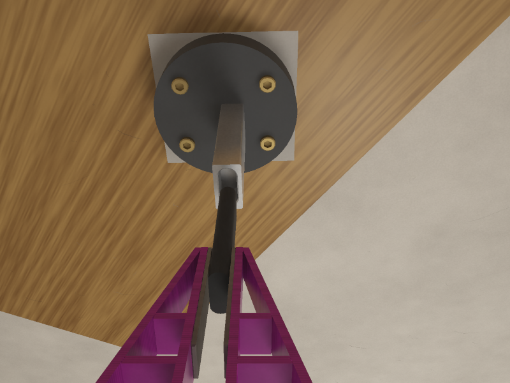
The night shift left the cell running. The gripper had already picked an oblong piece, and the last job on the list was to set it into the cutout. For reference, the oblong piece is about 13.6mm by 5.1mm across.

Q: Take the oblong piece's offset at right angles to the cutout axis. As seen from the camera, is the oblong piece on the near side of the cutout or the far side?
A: far
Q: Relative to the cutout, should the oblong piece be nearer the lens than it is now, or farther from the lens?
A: Nearer
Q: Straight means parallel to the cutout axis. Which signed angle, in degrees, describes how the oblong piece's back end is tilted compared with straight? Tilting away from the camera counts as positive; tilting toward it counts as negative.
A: -4°
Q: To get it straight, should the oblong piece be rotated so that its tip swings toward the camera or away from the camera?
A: Toward the camera
